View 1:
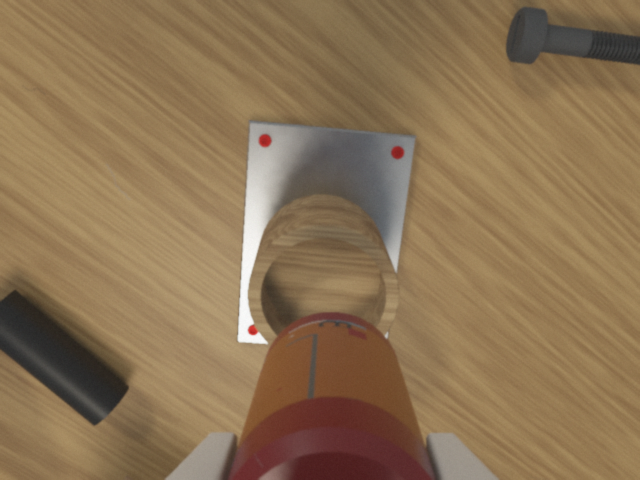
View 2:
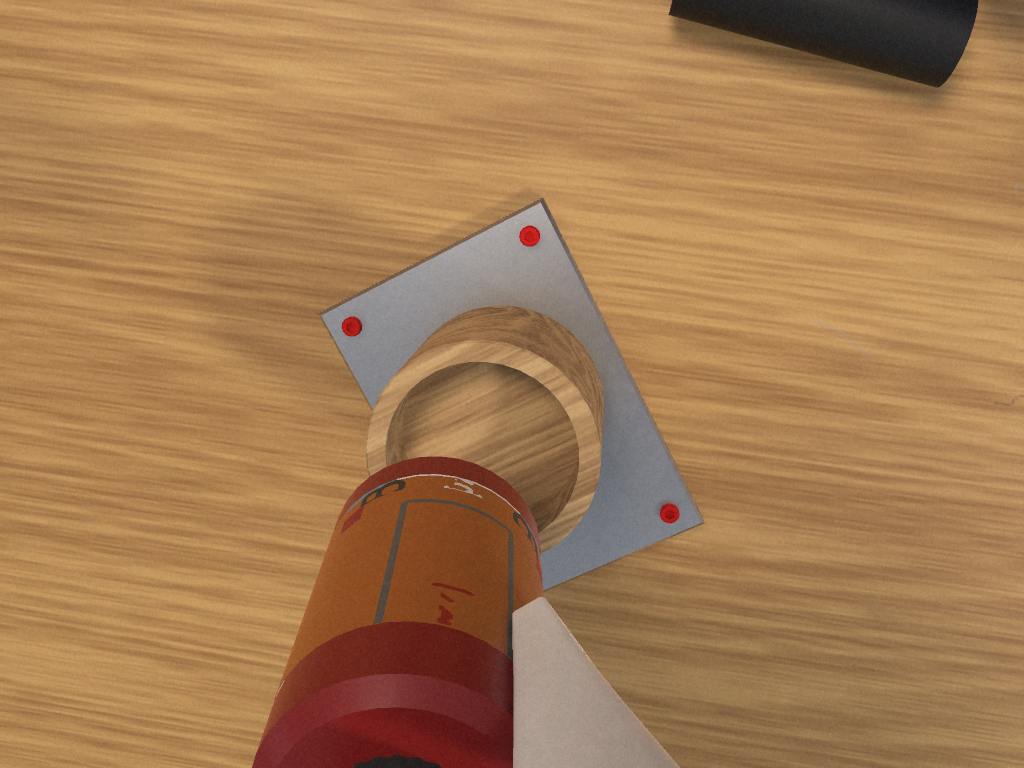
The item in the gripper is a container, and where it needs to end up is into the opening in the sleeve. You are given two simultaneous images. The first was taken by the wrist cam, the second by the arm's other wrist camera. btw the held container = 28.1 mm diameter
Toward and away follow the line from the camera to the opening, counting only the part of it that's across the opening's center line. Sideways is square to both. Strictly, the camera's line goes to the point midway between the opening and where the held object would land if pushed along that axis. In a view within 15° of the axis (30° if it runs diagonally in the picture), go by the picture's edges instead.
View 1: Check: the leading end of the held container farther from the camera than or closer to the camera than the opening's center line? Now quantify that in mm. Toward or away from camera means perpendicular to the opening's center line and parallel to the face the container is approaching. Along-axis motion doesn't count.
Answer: 0.7 mm farther
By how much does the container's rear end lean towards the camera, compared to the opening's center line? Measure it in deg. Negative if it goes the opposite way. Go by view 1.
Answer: 8
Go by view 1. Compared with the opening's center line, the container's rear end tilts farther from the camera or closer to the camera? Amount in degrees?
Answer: 8° closer
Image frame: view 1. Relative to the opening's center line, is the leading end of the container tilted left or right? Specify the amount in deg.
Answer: 1° right
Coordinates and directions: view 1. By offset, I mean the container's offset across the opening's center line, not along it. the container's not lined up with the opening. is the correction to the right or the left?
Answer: to the left
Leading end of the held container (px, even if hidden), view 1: (331, 374)
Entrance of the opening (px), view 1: (323, 298)
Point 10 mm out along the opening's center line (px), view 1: (324, 313)
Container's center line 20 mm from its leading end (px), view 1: (331, 420)
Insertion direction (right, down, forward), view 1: [-0.02, -0.30, 0.95]
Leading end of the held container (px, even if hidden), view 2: (438, 543)
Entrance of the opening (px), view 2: (481, 457)
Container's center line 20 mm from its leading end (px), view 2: (426, 625)
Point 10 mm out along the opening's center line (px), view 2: (473, 476)
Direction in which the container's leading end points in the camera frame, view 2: [0.00, -0.34, 0.94]
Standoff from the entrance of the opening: 38.6 mm
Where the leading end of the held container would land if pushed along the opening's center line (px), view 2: (475, 456)
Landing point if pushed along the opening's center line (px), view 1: (326, 300)
